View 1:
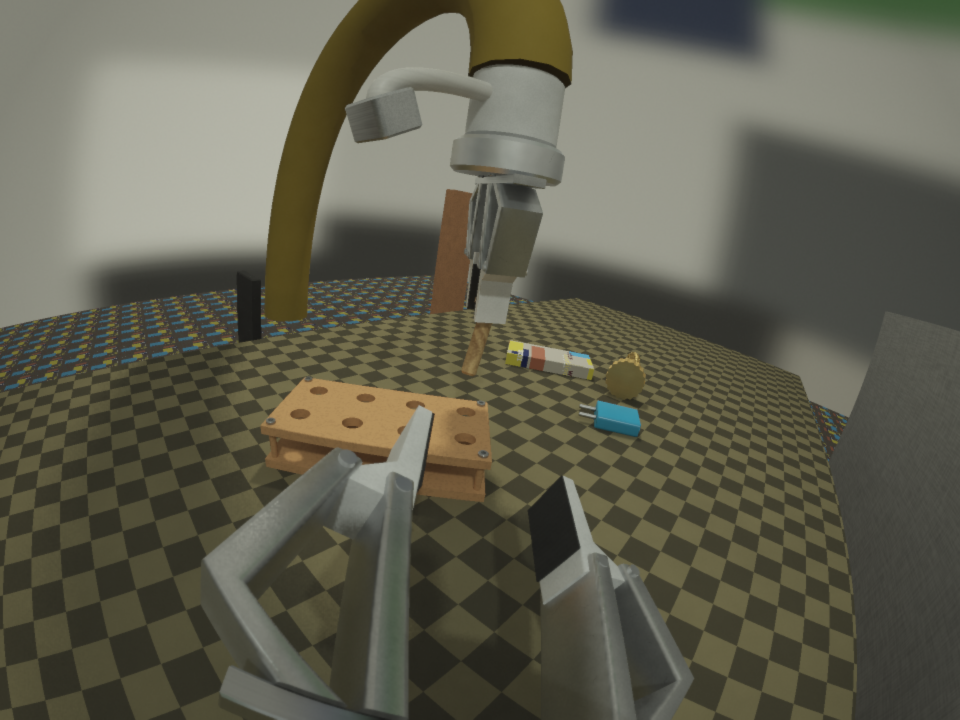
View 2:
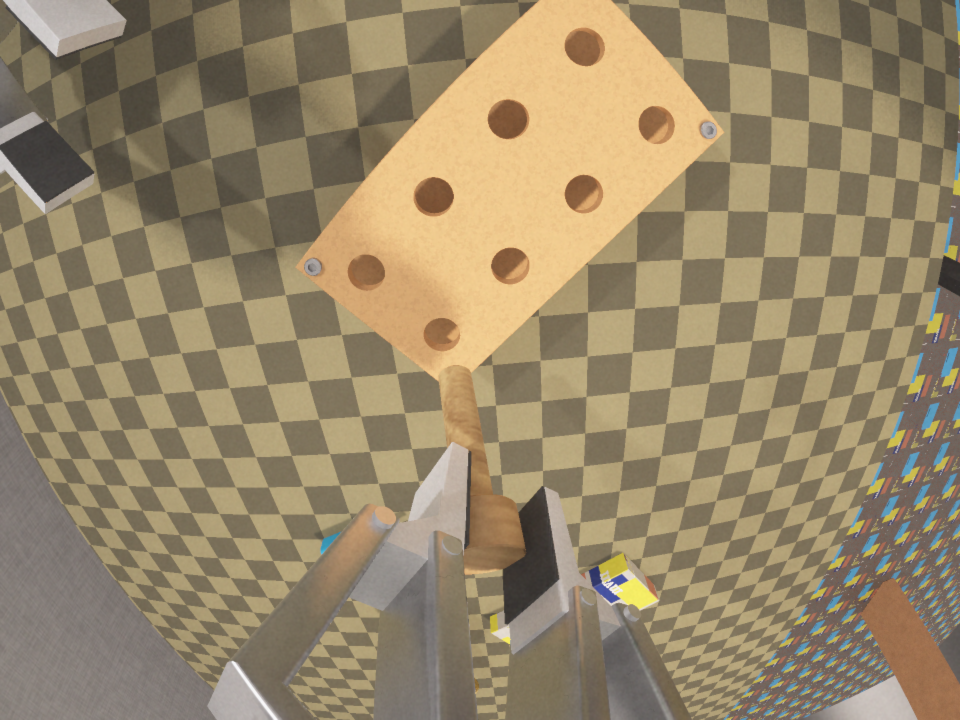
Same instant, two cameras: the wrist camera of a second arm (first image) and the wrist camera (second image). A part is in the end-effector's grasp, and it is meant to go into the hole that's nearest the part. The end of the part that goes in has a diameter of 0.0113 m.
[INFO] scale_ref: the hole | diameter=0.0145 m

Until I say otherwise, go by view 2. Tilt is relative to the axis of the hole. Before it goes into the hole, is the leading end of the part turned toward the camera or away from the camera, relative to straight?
toward
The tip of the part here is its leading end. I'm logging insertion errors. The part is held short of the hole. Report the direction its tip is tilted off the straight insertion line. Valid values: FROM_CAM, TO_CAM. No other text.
TO_CAM
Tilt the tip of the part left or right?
Right
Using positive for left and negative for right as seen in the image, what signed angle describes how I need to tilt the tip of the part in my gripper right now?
-9°
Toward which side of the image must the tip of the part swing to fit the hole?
Right
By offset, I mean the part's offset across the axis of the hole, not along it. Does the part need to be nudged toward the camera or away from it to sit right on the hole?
Toward it
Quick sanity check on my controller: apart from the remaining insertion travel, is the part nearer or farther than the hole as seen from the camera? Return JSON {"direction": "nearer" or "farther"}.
{"direction": "farther"}
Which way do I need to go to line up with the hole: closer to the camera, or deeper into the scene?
Closer to the camera.
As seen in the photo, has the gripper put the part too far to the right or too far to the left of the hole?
It has put it too far to the right.
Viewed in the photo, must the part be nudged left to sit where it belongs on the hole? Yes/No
Yes
